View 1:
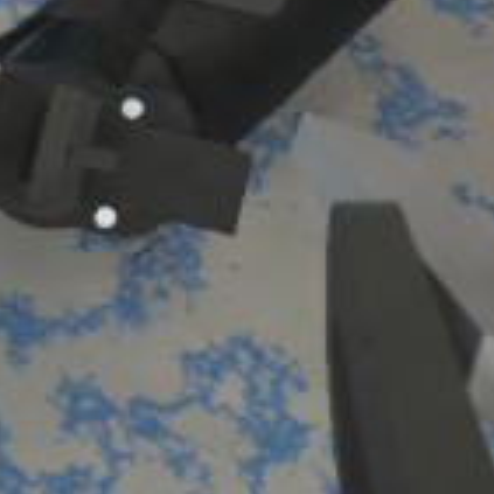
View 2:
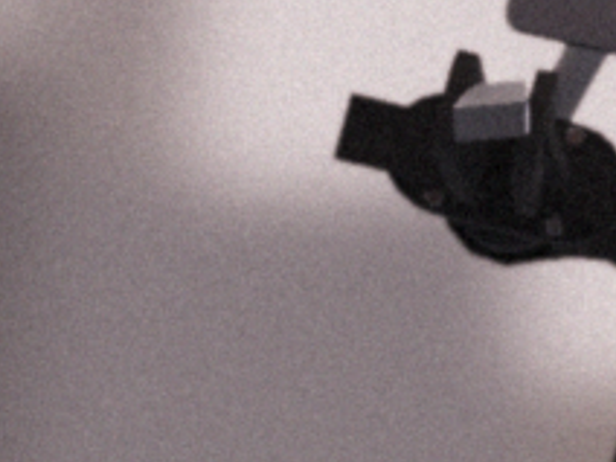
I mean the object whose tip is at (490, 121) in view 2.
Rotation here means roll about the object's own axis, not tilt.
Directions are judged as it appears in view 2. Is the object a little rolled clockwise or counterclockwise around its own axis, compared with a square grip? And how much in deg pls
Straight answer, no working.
Counterclockwise, 18.6°
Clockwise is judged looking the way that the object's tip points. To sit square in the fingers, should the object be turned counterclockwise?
Yes
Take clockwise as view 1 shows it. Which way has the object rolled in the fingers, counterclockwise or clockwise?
Clockwise
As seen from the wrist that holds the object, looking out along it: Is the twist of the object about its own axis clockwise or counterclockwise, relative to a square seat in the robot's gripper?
Clockwise
